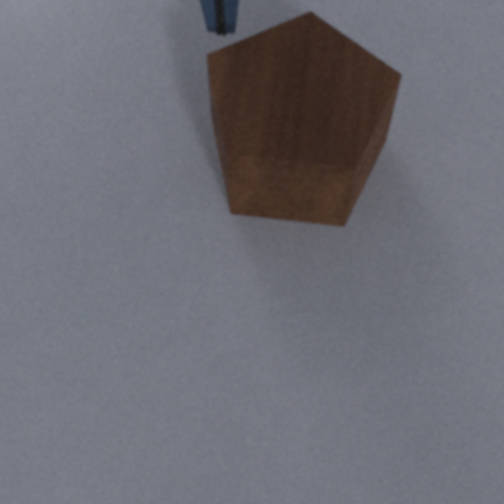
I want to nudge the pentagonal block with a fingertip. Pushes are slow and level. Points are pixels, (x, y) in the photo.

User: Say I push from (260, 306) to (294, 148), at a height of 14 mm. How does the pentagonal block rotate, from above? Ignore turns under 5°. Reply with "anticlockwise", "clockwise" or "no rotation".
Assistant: no rotation

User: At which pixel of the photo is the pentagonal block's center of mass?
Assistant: (297, 124)

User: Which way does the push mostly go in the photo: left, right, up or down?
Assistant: up
